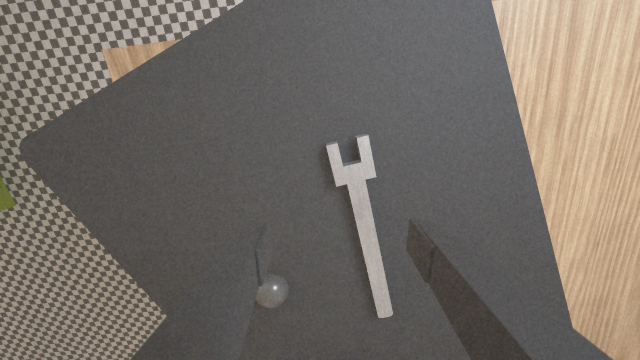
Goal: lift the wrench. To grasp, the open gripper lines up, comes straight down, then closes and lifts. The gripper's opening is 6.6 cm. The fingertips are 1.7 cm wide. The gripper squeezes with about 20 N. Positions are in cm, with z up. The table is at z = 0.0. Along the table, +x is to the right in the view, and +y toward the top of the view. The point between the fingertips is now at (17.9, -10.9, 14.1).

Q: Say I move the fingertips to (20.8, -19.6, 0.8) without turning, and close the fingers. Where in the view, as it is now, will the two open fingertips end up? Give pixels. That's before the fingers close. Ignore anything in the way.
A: (322, 241) and (383, 239)

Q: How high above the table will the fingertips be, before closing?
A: 0.8 cm

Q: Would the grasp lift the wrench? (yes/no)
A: yes
